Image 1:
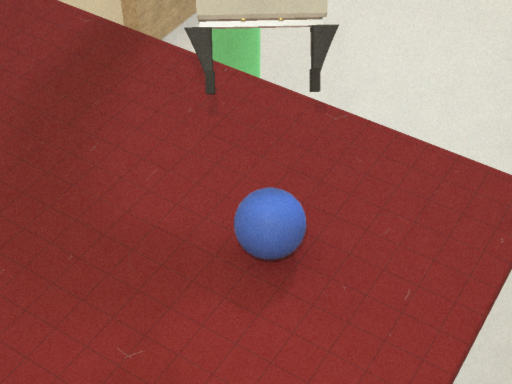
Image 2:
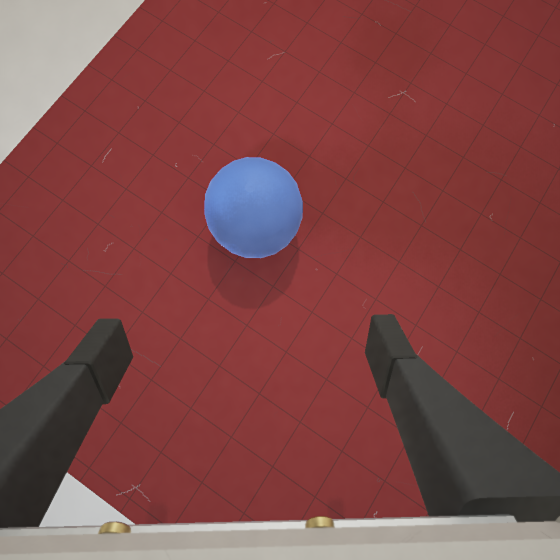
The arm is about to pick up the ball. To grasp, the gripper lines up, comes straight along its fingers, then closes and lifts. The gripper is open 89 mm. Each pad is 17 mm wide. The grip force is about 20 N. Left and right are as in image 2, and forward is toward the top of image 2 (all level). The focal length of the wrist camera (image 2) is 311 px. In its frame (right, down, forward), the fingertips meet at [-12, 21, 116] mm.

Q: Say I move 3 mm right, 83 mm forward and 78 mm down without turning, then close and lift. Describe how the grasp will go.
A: It's held firmly, and lifts cleanly.

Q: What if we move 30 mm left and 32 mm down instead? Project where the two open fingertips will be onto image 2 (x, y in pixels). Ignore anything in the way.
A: [95, 336] and [284, 333]

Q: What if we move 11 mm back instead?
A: [125, 368] and [368, 363]
